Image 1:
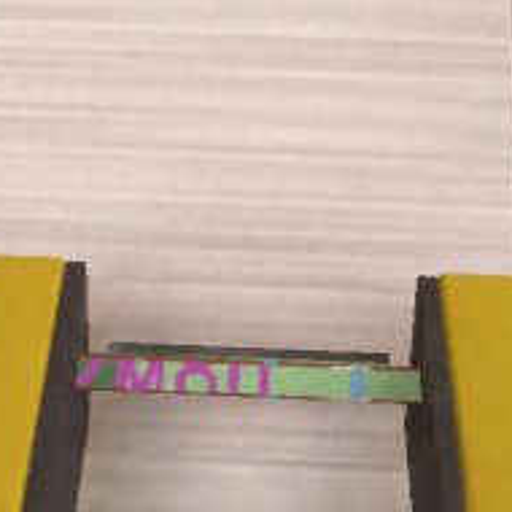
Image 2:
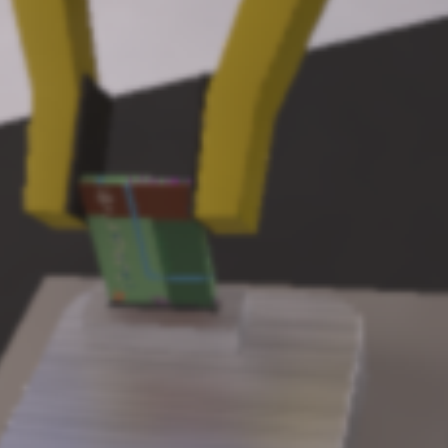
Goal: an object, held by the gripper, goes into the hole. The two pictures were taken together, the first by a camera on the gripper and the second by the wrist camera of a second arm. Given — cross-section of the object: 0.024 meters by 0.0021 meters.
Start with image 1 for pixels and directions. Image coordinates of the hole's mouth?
(248, 369)

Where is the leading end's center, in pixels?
(248, 371)

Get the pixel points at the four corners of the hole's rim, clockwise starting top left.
(108, 341), (389, 353), (390, 397), (105, 385)

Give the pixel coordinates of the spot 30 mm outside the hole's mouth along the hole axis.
(248, 375)

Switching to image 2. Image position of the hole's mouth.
(163, 304)

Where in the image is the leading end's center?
(163, 300)

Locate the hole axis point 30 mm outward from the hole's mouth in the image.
(138, 193)

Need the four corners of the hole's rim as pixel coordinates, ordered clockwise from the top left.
(111, 296), (221, 302), (218, 313), (106, 307)

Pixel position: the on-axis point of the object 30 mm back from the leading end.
(137, 188)

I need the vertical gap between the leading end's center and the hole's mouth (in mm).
1 mm

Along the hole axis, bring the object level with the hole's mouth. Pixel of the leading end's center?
(163, 304)

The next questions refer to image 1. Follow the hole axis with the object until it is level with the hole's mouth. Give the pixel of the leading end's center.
(248, 371)

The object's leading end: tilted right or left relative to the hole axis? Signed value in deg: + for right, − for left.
0

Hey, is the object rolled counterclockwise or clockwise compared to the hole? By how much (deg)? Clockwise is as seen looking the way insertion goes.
0°

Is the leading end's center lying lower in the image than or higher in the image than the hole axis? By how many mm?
0 mm

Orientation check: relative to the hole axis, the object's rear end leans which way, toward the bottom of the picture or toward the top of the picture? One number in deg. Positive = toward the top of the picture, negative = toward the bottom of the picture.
0
